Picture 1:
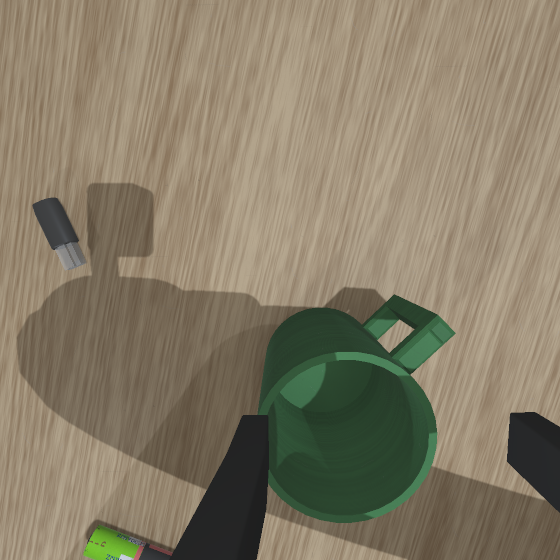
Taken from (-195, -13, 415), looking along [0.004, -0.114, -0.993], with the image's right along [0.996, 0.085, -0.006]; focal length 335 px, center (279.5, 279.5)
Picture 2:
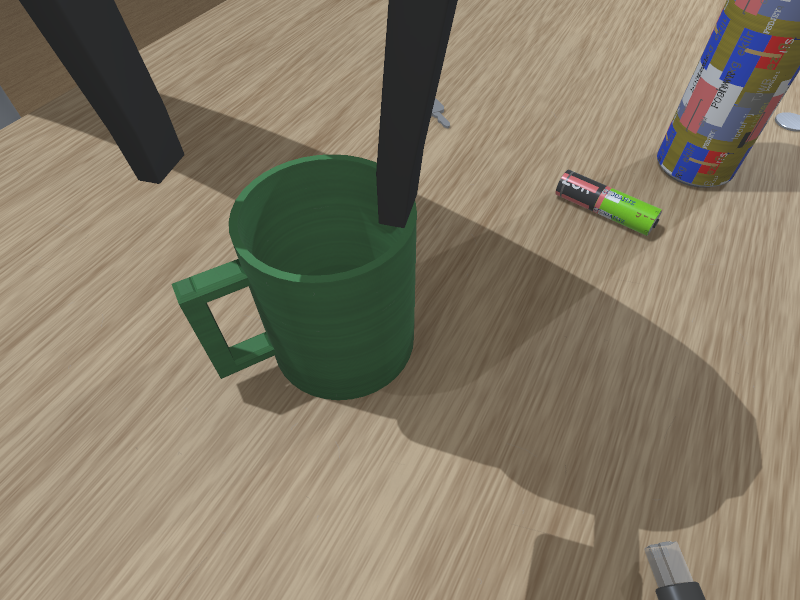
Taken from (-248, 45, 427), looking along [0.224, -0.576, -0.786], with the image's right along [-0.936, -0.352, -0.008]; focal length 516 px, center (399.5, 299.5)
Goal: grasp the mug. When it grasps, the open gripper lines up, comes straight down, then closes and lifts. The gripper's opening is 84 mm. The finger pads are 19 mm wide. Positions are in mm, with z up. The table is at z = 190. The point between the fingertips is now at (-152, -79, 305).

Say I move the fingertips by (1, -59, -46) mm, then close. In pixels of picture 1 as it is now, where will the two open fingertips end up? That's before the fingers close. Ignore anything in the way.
(264, 494) and (430, 493)

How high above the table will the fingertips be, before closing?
68 mm

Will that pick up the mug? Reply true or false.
false
